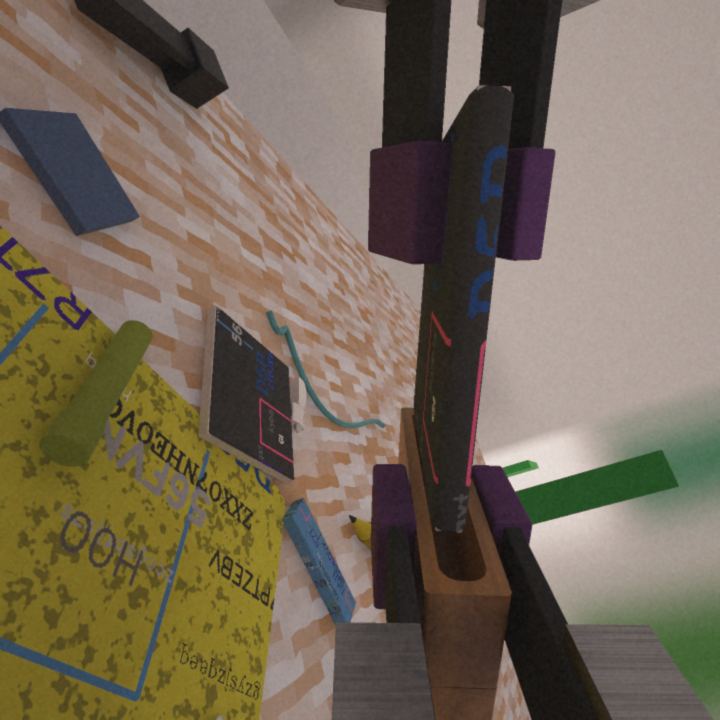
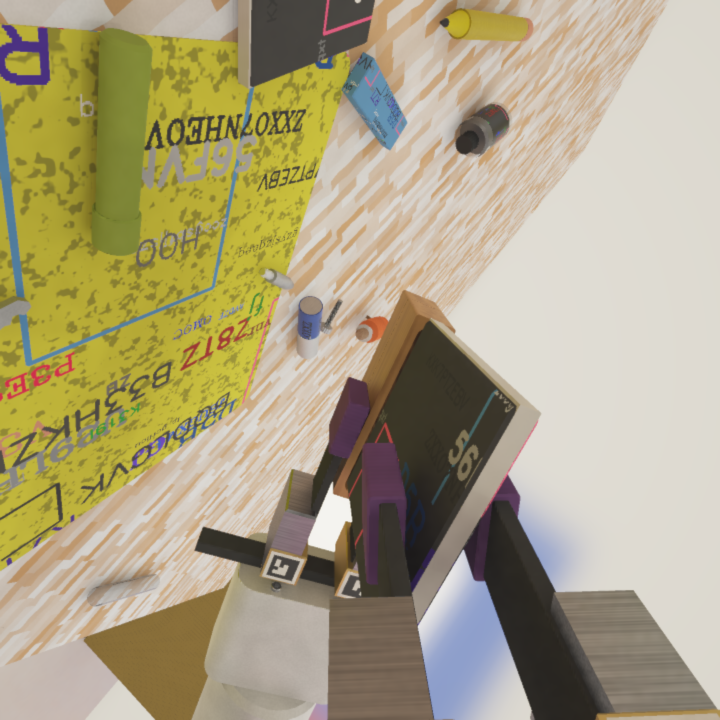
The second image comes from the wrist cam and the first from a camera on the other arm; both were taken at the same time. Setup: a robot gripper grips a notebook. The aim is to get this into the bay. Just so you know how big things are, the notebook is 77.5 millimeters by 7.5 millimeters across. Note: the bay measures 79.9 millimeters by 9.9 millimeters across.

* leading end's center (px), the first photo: (432, 453)
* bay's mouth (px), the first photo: (439, 473)
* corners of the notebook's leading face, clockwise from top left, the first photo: (415, 407), (431, 408), (462, 532), (435, 530)
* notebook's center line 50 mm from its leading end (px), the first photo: (448, 275)
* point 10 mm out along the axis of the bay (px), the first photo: (442, 440)
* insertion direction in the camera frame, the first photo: [-0.02, 0.95, 0.32]
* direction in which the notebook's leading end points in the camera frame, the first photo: [-0.04, 0.97, 0.25]
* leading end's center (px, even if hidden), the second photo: (392, 408)
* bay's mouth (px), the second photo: (390, 416)
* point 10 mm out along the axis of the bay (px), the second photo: (392, 428)
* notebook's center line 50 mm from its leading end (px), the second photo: (418, 474)
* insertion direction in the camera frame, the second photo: [-0.04, -0.36, 0.93]
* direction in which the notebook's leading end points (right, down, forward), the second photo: [-0.09, -0.30, 0.95]
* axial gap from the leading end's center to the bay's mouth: 3.1 mm
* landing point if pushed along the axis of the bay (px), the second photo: (392, 405)
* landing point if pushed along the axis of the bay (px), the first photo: (432, 463)
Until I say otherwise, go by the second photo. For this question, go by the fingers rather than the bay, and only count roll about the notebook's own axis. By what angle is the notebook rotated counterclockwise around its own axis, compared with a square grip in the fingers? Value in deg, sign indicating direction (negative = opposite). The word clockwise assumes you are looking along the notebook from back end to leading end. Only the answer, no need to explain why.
-24
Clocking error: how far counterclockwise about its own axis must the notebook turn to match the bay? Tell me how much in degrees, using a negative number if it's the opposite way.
+2
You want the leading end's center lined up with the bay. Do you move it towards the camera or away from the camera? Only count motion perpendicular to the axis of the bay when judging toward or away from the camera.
away
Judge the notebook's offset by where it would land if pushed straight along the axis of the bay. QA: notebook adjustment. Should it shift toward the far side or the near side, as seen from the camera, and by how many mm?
Far side, 5.1 mm
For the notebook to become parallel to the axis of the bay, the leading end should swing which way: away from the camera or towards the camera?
towards
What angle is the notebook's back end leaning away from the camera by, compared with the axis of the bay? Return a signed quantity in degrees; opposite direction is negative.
-3
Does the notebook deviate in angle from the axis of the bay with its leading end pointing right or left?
left
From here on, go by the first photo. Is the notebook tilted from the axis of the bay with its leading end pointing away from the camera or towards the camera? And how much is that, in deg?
towards, 4°
